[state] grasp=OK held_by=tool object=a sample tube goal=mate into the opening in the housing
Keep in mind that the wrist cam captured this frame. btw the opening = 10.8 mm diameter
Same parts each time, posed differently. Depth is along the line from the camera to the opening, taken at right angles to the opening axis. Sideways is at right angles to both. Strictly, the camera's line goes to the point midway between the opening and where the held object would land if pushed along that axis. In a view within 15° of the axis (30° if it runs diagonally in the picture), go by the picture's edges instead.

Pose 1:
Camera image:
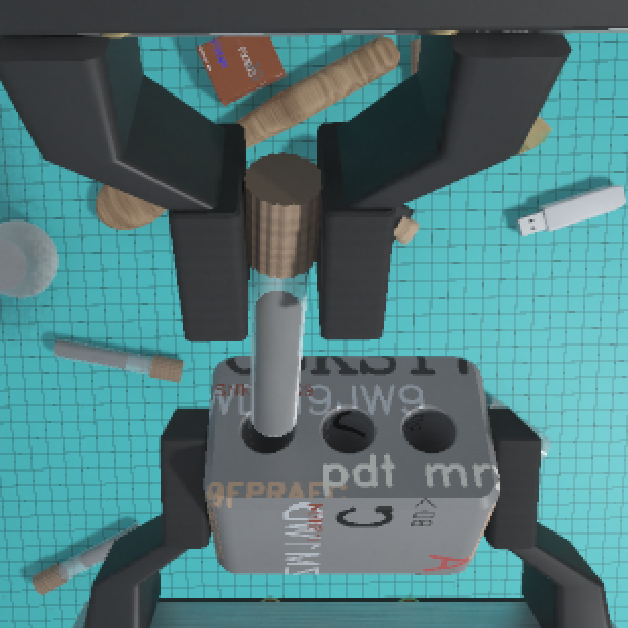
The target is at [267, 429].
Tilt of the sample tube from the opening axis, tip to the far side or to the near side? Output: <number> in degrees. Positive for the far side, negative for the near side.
0
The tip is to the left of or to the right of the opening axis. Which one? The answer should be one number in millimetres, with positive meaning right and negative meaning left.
1.3
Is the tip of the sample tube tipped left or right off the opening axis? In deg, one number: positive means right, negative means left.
-2

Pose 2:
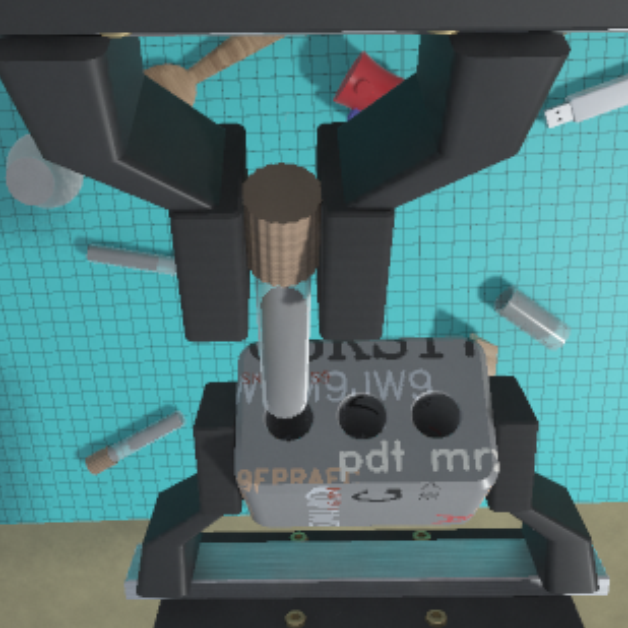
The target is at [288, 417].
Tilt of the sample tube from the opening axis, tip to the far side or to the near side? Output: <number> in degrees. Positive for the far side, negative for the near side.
-5
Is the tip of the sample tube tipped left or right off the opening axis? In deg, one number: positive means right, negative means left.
-4

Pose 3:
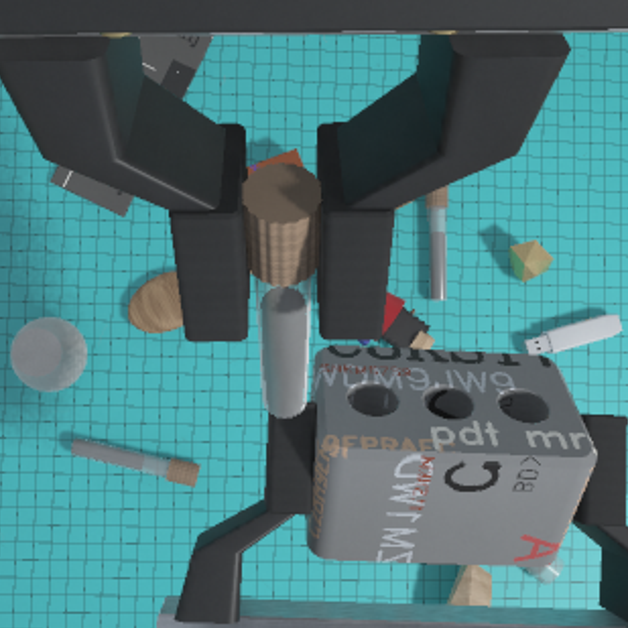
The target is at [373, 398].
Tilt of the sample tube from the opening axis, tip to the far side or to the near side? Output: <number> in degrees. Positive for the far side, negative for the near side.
22
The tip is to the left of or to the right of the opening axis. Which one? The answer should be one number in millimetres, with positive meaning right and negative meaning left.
-18.2
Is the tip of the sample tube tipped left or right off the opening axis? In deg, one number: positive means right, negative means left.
1

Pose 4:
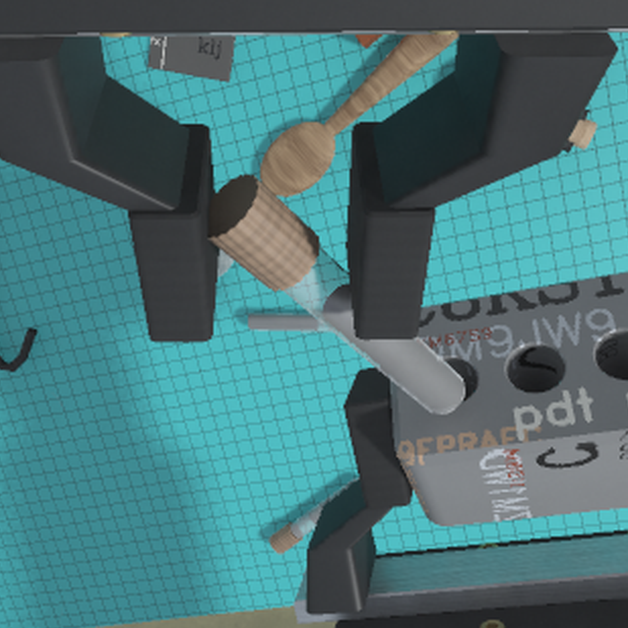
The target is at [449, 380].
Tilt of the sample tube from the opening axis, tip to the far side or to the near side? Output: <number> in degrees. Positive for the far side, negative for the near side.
-7
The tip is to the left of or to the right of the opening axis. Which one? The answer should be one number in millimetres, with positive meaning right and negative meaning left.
-1.4
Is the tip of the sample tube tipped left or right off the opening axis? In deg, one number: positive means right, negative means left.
21

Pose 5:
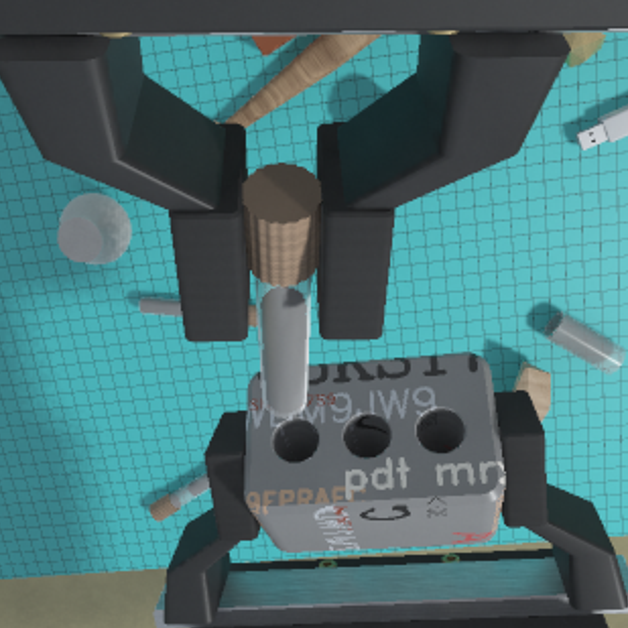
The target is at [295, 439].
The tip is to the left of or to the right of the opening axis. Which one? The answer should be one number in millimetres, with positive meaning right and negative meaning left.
1.1
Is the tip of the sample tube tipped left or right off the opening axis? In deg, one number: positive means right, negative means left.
-10

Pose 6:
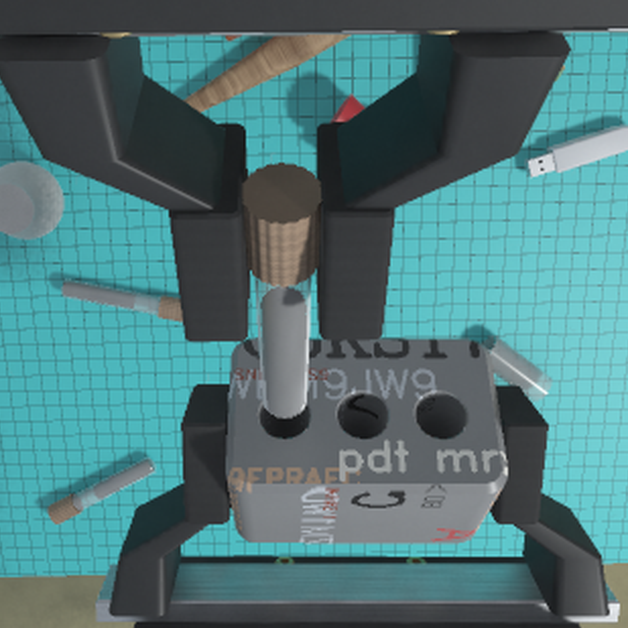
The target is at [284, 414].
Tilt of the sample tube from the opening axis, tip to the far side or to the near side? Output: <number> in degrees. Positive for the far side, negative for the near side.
0
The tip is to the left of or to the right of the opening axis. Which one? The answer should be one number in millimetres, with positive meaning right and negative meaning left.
0.0
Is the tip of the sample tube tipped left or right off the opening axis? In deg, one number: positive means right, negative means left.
0
